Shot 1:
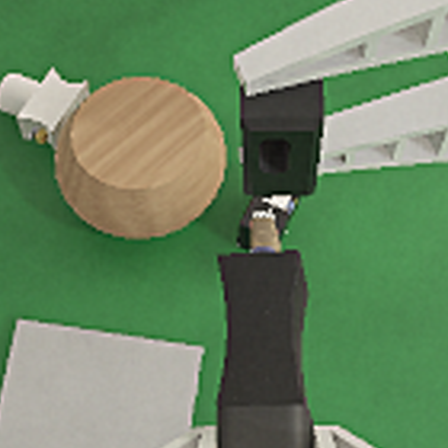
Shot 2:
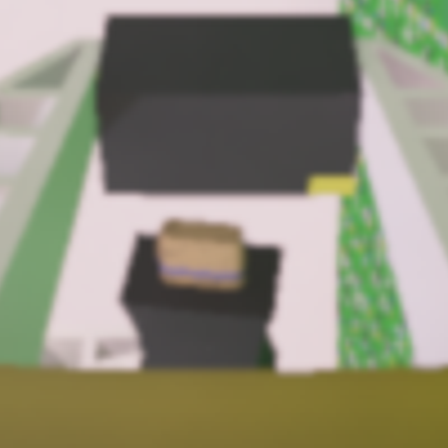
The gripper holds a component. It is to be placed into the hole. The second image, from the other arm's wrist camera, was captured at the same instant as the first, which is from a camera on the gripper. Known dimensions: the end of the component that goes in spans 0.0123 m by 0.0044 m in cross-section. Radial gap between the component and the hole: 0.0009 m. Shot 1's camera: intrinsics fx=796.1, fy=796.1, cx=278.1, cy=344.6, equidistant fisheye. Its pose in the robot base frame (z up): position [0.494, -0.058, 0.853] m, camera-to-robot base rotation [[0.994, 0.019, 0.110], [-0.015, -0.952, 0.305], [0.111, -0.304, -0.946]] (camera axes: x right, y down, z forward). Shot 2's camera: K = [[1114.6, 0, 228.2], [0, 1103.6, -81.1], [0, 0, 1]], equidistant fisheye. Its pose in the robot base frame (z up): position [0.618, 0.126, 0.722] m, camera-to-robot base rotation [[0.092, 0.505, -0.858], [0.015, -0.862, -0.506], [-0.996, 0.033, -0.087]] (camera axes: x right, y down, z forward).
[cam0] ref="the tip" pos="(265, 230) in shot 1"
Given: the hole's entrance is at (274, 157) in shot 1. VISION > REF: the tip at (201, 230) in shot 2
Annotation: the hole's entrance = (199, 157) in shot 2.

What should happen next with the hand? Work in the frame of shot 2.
Roll the component 7.4° clockwise, as seen from its tail end. Move the component 2.1 mm closer to the camera. Then push it straight in.
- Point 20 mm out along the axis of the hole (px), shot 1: (276, 246)
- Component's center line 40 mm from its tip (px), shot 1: (267, 434)
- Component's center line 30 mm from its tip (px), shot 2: (204, 355)
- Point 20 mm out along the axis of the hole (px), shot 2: (201, 257)
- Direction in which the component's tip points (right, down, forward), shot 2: [0.00, -0.86, -0.51]
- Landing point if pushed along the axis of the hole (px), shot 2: (199, 146)
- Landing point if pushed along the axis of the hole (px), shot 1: (264, 157)

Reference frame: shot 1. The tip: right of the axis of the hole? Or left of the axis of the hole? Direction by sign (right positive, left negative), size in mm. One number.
-2.1

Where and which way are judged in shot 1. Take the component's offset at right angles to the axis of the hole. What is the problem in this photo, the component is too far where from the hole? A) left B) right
A
